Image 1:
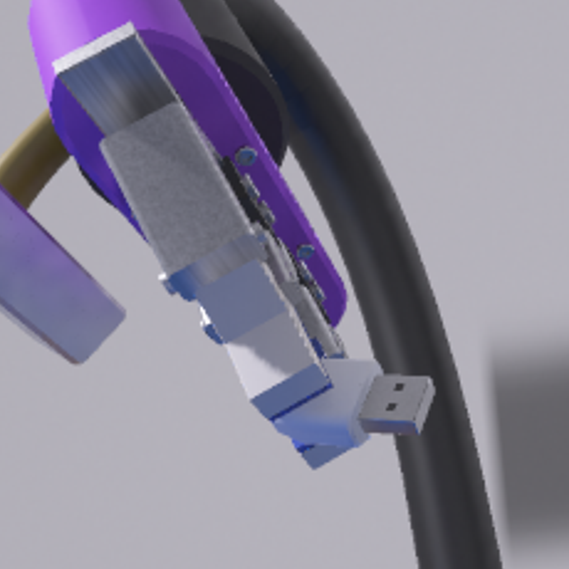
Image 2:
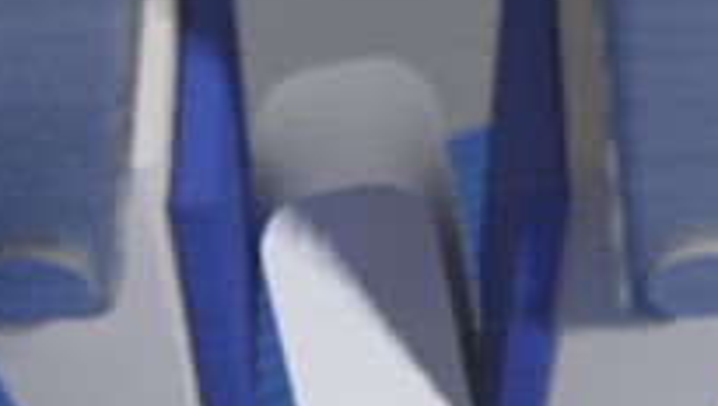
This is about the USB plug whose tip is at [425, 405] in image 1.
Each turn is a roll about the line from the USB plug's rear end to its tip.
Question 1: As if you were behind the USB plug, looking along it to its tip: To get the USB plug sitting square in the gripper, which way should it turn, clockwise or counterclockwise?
Clockwise

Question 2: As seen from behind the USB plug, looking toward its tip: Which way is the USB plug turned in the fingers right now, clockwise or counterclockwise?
Counterclockwise

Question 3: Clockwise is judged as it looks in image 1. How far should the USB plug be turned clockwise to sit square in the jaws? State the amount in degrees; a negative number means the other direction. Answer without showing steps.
-11
